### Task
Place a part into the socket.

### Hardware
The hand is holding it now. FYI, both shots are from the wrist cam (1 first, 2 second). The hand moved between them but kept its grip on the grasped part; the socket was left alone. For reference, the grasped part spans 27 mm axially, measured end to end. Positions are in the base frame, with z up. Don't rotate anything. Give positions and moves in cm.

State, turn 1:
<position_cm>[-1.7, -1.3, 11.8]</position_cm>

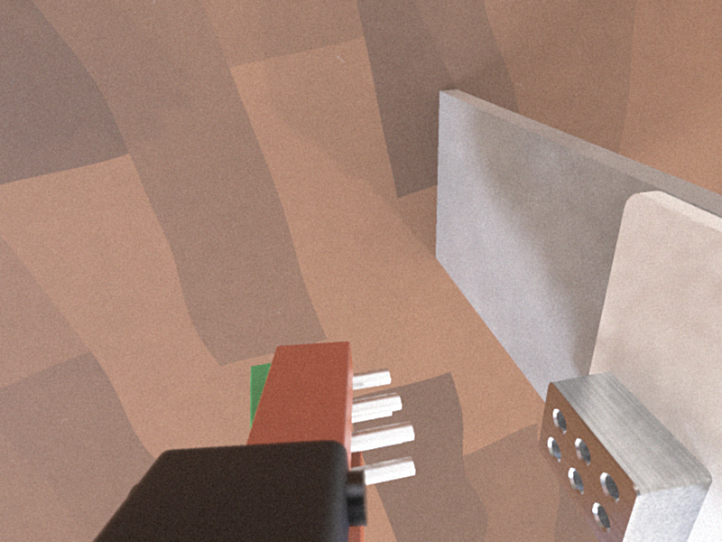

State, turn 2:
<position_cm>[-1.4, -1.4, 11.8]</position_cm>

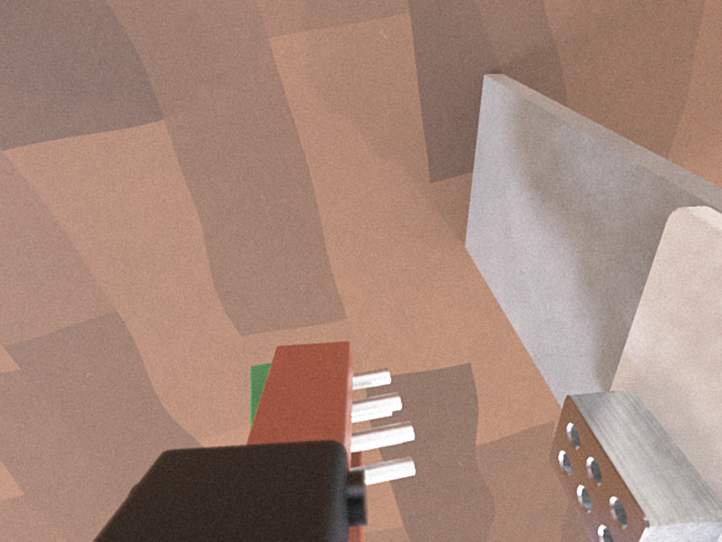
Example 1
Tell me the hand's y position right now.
-1.4 cm
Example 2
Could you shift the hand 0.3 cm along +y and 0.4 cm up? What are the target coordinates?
[-1.4, -1.1, 12.2]
